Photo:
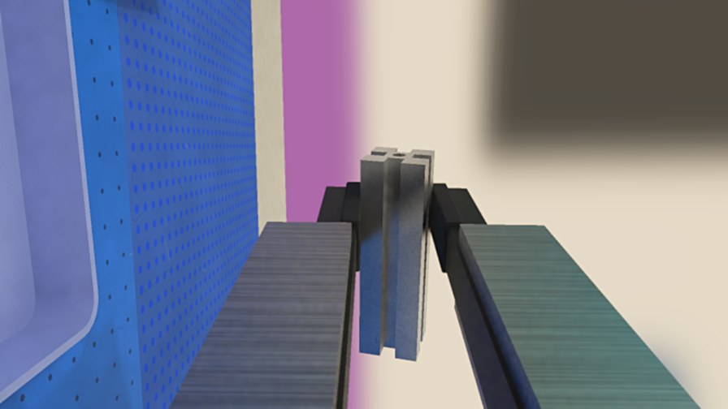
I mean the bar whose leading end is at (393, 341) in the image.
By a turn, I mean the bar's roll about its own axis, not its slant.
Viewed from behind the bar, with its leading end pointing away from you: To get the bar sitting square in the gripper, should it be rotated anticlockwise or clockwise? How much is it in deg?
14 degrees anticlockwise

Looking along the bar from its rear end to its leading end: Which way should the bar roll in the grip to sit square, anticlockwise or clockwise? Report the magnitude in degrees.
14 degrees anticlockwise
